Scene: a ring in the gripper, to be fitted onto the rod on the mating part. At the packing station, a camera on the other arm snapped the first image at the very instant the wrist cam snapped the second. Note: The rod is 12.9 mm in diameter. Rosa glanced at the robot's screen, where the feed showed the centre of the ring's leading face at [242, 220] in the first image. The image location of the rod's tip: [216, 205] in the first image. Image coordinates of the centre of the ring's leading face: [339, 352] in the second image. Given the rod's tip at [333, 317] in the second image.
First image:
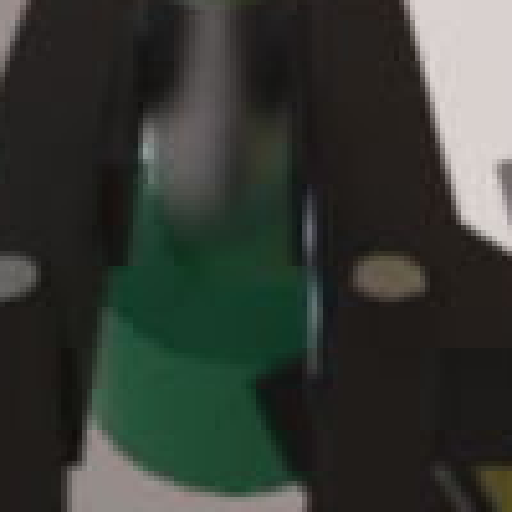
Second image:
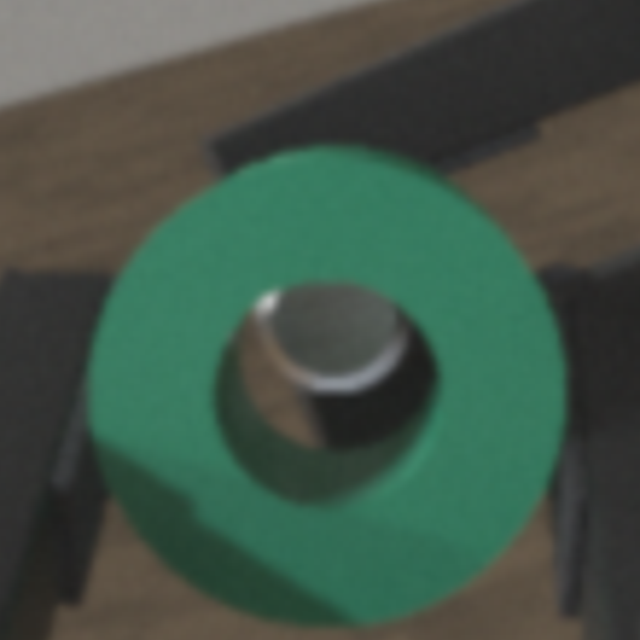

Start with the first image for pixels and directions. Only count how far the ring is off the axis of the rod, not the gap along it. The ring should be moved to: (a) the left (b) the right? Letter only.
a
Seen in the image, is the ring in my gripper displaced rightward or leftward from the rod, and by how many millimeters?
Rightward, 2.6 mm
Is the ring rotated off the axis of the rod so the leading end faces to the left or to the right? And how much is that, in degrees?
Right, 1.8°
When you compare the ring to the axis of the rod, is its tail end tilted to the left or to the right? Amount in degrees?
Left, 1.8°
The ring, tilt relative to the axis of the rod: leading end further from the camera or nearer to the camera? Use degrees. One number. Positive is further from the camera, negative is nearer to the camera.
2.2
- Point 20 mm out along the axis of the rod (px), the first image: [216, 325]
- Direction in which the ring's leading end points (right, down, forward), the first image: [0.05, -0.77, -0.64]
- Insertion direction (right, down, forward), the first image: [0.02, -0.74, -0.67]
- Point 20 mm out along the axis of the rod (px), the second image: [314, 362]
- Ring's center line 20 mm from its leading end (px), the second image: [329, 391]
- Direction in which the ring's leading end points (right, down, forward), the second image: [-0.04, -0.06, 1.00]
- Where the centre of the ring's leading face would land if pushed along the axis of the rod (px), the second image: [341, 346]
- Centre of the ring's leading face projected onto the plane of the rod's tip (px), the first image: [242, 203]
